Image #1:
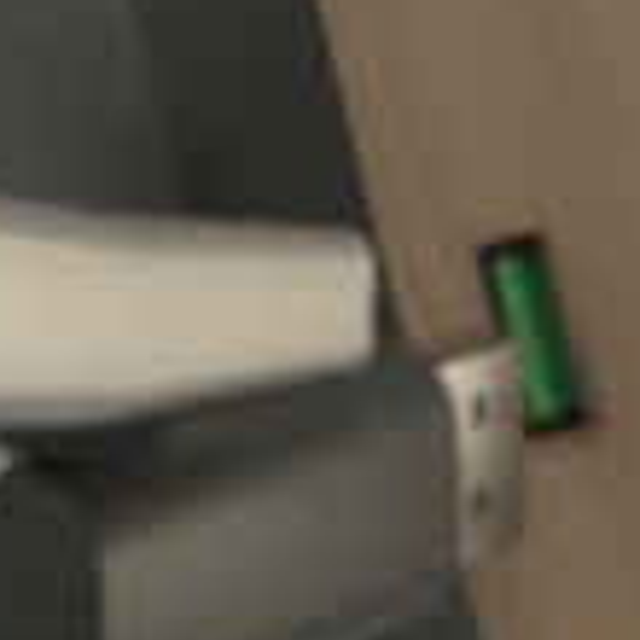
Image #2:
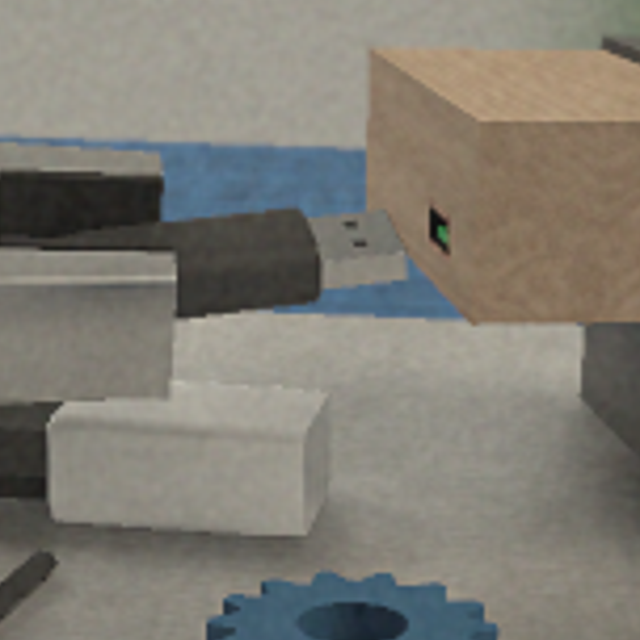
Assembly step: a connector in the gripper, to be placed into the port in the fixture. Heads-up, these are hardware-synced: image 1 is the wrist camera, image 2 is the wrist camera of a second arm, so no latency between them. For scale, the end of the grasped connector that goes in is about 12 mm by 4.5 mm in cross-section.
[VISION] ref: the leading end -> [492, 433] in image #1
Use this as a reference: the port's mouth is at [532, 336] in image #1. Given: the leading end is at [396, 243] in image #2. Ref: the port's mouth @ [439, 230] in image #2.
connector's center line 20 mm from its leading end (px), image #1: [311, 506]
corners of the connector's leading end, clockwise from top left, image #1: [456, 328], [525, 334], [527, 538], [459, 531]
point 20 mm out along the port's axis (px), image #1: [383, 368]
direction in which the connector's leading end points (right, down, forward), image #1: [0.42, -0.08, 0.91]
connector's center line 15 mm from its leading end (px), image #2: [287, 256]
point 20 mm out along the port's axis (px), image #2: [295, 231]
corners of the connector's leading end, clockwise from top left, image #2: [385, 208], [407, 251], [407, 280], [384, 236]
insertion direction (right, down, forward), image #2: [0.98, -0.03, 0.20]
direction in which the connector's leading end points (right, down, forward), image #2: [0.96, -0.14, 0.22]
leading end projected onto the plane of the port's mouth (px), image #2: [446, 243]
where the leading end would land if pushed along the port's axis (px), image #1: [540, 420]
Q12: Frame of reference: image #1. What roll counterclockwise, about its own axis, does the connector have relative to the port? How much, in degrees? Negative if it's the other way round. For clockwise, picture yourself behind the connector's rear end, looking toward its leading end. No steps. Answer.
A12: -17
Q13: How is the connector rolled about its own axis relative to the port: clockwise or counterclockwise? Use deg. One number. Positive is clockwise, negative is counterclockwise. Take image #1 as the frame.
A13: +17
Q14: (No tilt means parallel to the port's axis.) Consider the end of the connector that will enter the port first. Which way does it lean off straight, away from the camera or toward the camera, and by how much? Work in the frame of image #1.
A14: Toward the camera, 5°
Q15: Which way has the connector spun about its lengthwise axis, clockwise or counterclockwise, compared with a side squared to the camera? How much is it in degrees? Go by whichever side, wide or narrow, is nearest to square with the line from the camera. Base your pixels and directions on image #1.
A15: 24° clockwise
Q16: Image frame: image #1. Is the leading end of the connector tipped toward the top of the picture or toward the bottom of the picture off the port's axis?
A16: up
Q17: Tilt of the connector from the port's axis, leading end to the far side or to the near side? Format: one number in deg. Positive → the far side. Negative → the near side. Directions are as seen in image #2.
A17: +2
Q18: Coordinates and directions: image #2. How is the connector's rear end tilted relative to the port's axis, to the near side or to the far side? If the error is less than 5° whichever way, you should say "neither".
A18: neither
